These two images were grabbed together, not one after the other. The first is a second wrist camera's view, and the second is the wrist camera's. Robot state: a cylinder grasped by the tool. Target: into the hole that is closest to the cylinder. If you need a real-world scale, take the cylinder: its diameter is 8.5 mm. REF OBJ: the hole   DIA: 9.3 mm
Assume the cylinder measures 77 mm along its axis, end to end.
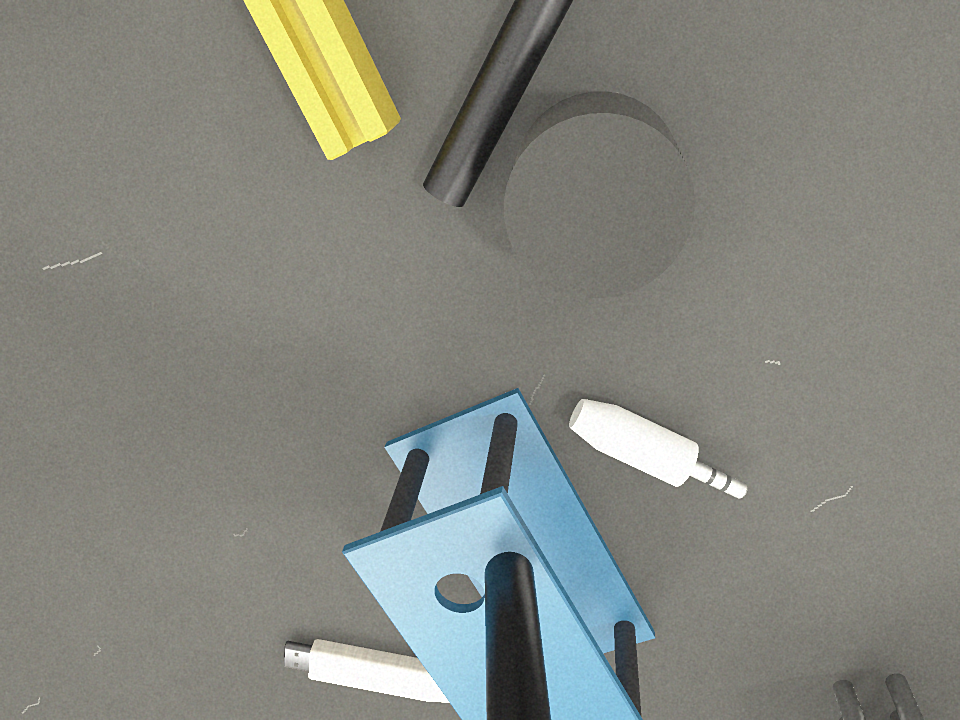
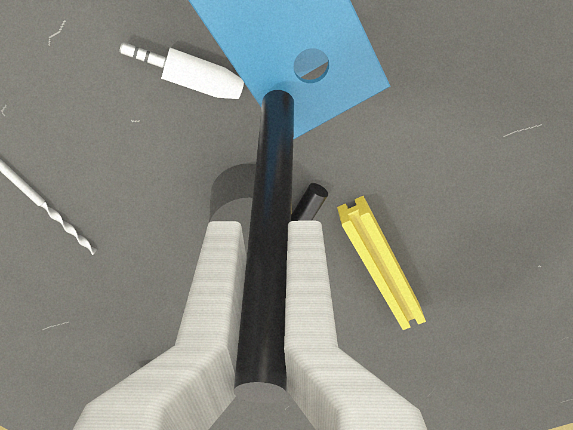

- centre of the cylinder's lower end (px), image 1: [509, 573]
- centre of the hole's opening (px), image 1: [459, 593]
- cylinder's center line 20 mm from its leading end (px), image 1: [513, 644]
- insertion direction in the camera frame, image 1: [0.12, -0.45, 0.89]
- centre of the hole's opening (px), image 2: [311, 66]
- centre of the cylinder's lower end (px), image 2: [278, 103]
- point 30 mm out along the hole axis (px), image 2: [328, 121]
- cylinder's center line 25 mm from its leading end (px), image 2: [274, 169]
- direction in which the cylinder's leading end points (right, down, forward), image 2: [0.03, -0.75, 0.66]
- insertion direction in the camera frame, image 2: [-0.08, -0.63, 0.77]
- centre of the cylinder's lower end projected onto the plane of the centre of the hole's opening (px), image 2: [277, 98]
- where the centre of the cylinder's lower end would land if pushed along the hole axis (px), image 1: [510, 561]
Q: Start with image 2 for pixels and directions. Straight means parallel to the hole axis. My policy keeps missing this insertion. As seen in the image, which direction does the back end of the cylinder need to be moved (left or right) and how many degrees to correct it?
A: Right, 8 degrees
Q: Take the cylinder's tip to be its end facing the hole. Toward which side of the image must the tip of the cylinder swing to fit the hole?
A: Left
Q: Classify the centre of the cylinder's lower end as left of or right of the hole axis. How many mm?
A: 10.5 mm left
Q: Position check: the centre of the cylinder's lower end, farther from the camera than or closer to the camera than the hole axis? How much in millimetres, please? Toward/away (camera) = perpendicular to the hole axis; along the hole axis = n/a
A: 6.4 mm farther
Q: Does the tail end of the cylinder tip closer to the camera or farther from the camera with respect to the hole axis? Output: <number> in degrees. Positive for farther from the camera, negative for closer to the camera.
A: 8
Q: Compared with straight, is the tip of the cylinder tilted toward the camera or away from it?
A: The tip is tilted 8° toward the camera.
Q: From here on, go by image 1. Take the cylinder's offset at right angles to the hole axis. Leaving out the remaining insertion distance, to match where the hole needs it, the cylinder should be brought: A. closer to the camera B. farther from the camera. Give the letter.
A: B
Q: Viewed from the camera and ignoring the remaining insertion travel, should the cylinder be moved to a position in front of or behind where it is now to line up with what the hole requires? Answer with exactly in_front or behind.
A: behind
